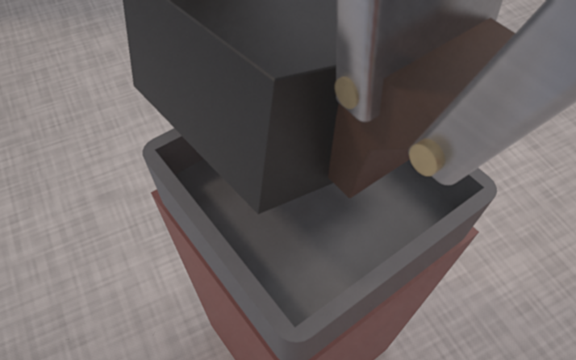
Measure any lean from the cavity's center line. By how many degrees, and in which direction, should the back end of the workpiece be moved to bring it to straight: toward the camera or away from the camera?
15°, toward the camera
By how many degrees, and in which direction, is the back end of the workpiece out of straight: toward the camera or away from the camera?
15°, away from the camera
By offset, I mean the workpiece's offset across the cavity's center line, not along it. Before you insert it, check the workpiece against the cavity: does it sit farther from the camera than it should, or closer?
Farther
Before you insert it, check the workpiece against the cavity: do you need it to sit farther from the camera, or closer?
Closer
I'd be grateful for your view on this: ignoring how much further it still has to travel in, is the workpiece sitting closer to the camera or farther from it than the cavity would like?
farther
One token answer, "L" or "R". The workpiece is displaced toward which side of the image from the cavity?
L
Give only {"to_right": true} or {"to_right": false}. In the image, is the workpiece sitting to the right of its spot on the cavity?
{"to_right": false}
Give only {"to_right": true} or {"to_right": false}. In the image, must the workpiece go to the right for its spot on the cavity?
{"to_right": true}
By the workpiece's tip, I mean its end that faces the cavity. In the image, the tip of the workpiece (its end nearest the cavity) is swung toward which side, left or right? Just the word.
left
